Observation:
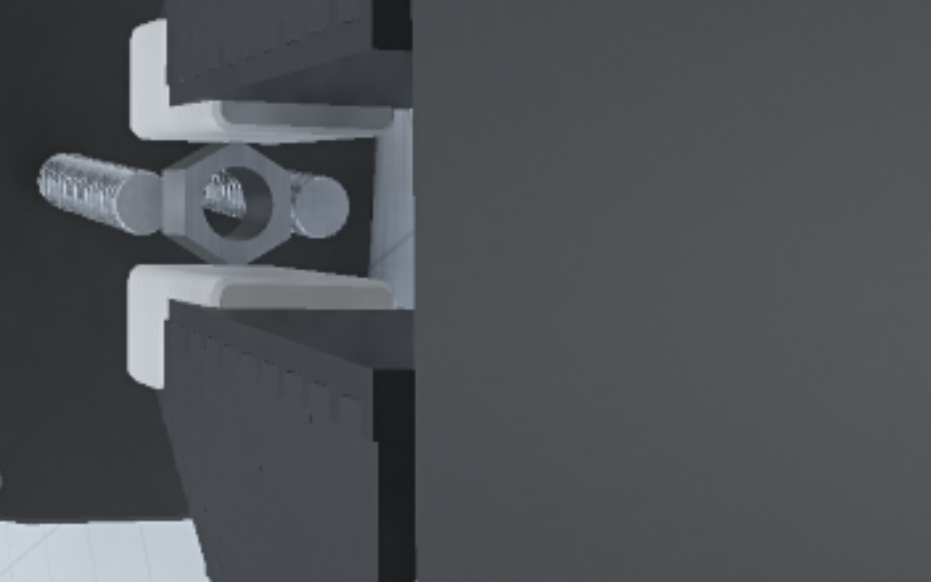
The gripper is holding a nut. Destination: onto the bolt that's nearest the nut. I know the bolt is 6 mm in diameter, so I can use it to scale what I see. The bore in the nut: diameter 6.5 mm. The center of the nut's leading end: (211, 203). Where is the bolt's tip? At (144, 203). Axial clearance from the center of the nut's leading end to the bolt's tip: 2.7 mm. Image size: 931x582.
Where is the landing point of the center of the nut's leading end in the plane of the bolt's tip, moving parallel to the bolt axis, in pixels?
(197, 199)

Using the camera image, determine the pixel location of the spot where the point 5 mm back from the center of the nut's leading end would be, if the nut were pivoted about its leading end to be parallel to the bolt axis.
(239, 210)

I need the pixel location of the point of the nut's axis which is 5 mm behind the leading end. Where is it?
(237, 203)

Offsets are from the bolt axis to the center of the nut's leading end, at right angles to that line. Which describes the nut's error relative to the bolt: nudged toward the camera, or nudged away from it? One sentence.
It's nudged away from the camera.

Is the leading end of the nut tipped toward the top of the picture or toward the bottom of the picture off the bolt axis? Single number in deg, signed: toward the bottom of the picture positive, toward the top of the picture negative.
6

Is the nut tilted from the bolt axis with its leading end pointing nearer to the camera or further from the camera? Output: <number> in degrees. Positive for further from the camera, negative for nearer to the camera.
3
